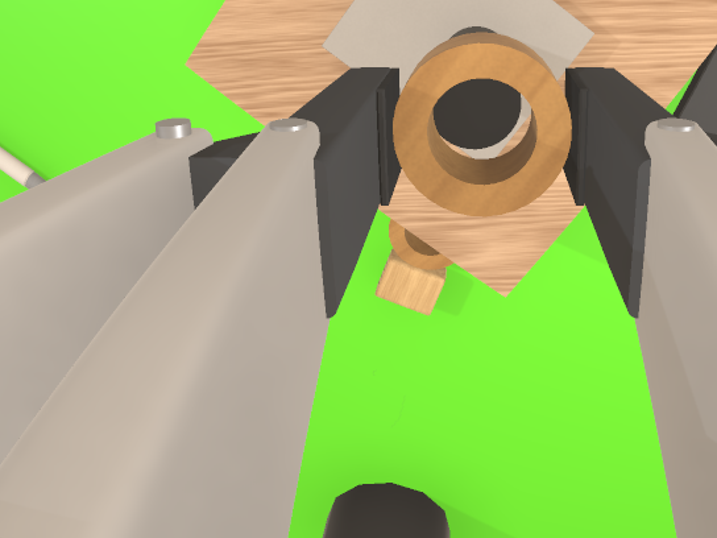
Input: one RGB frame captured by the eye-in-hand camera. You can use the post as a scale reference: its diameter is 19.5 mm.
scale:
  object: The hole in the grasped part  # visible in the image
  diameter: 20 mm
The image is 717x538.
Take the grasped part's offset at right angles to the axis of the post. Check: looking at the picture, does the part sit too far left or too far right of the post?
Too far right
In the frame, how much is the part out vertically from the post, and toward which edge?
1 mm, toward the bottom edge
